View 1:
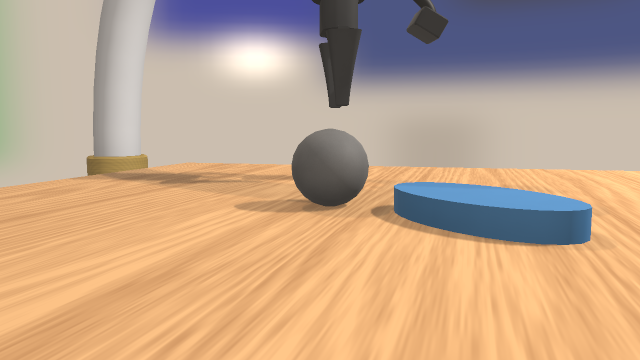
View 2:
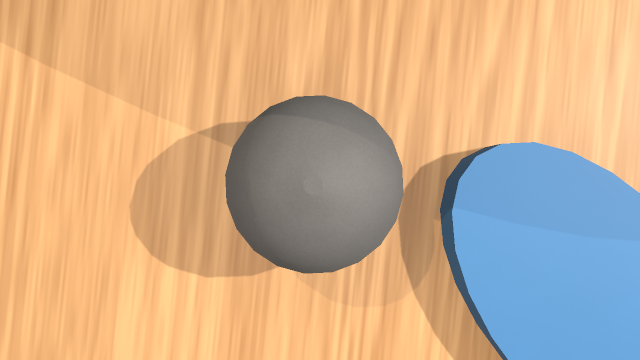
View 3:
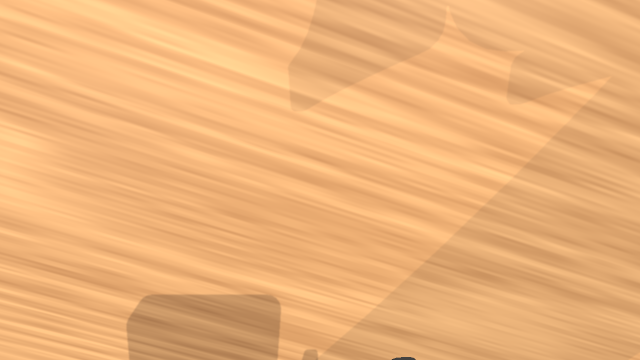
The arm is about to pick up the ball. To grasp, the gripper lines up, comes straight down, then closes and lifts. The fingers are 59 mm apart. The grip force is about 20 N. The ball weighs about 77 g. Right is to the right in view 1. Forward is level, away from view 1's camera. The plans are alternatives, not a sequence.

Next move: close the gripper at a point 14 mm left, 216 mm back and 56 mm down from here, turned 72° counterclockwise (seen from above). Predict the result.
A finger hits the ball on the way in.

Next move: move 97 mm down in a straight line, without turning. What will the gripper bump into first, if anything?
The table
